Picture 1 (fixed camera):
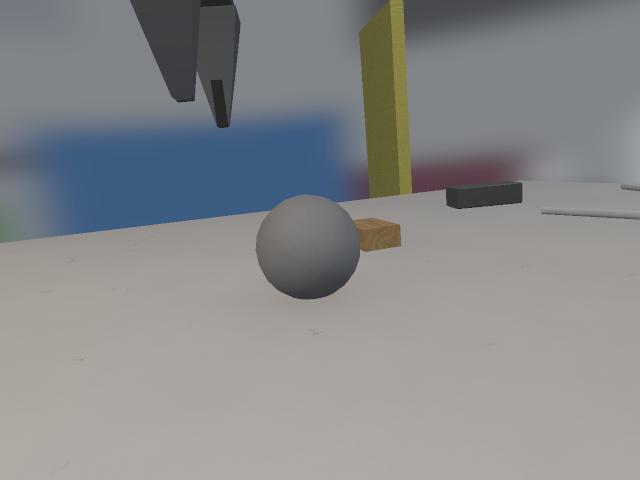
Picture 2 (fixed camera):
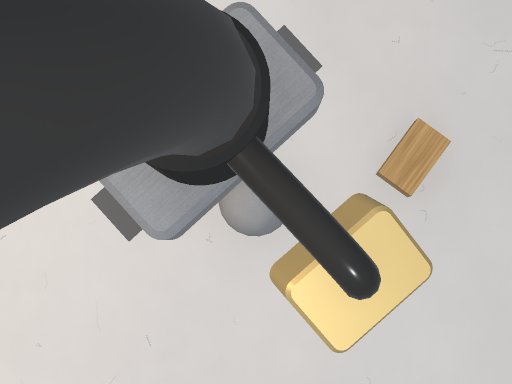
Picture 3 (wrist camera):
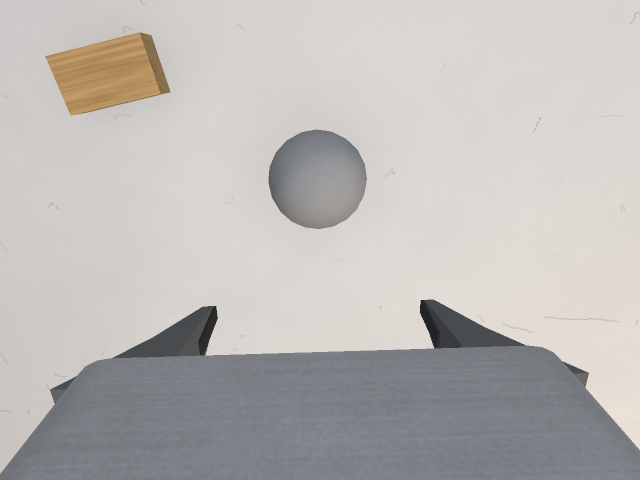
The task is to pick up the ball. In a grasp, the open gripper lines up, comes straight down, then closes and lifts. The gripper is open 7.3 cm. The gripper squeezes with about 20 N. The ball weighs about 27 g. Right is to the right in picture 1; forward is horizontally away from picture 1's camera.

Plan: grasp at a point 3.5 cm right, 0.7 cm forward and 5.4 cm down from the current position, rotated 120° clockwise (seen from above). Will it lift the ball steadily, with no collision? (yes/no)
yes
